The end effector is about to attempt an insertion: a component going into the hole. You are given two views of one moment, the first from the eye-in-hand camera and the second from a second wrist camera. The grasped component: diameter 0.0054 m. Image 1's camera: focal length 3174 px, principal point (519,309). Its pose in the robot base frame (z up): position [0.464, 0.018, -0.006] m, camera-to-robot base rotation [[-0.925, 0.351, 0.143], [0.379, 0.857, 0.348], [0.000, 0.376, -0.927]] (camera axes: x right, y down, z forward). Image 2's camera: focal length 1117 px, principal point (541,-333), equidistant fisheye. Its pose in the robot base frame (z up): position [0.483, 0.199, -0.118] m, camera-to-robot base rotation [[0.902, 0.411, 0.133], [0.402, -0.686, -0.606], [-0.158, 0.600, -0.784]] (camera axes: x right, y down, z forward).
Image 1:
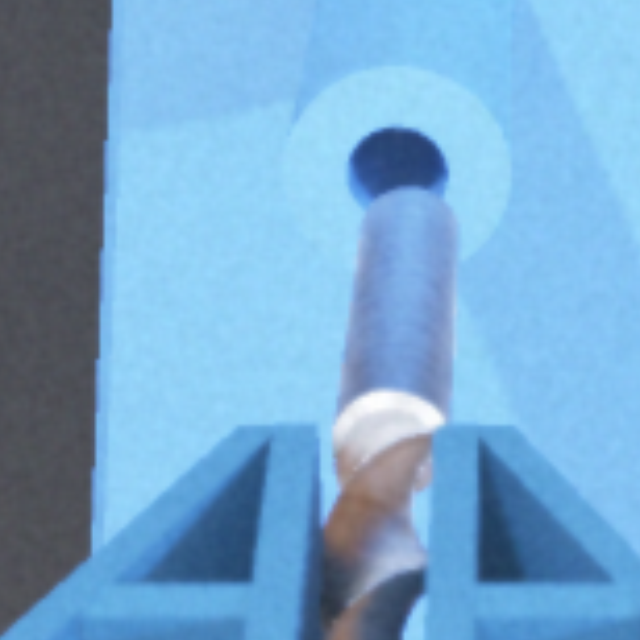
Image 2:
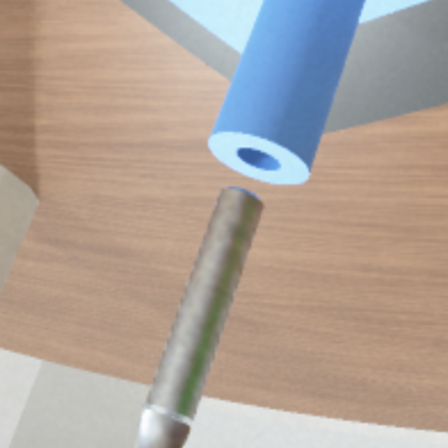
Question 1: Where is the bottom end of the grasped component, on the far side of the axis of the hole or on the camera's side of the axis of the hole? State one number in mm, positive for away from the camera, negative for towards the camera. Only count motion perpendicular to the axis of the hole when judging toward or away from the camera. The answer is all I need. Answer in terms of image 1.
1.1
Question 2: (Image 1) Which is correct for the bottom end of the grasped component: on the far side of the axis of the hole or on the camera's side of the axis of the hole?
far side
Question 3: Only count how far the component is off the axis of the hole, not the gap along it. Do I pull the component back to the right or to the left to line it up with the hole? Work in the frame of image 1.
left
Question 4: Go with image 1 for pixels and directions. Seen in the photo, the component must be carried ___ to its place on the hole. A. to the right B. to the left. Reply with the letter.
B
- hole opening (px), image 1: (397,174)
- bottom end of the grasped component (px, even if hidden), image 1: (410,230)
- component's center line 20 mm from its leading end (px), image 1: (396,375)
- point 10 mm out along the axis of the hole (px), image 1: (390,237)
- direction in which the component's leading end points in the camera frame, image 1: [0.00, -0.38, 0.93]
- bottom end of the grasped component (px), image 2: (243,195)
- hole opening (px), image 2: (258,159)
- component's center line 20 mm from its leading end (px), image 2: (191,347)
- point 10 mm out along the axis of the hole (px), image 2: (233,230)
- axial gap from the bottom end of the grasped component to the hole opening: 5.8 mm
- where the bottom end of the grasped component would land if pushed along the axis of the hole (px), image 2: (257,154)
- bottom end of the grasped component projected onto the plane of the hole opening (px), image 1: (413,194)
